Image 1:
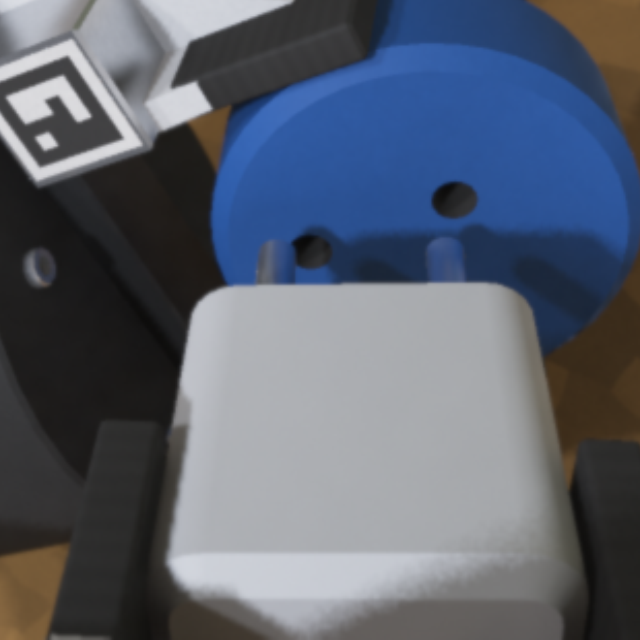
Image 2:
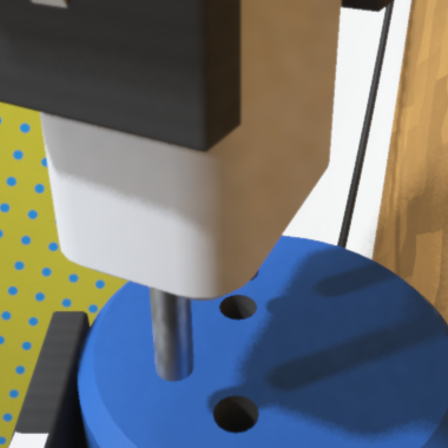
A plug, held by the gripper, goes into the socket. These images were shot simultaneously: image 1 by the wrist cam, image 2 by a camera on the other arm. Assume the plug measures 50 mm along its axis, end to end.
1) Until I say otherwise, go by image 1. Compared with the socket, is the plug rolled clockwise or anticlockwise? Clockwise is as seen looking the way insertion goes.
clockwise
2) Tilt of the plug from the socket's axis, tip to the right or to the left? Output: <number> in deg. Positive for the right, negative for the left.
0
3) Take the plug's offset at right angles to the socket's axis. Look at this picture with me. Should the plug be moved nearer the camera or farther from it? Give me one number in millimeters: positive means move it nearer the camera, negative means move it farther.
-2.4 mm
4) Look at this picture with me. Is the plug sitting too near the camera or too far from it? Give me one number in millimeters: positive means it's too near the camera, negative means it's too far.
+2.4 mm
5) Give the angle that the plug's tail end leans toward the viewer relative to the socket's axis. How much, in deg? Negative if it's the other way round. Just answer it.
0
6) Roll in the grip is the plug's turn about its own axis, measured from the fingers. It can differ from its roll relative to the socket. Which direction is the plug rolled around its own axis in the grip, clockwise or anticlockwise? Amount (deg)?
anticlockwise, 3°
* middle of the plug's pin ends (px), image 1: (360, 250)
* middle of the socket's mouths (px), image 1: (381, 226)
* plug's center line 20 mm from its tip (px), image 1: (362, 378)
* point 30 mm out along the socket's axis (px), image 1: (386, 414)
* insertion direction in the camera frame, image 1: [0.04, -0.53, 0.85]
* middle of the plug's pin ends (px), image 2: (212, 317)
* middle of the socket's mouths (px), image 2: (237, 355)
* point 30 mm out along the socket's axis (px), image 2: (236, 154)
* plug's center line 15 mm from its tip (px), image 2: (209, 217)
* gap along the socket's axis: 7.5 mm
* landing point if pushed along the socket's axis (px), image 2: (213, 361)
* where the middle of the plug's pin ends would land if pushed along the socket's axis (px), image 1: (360, 211)
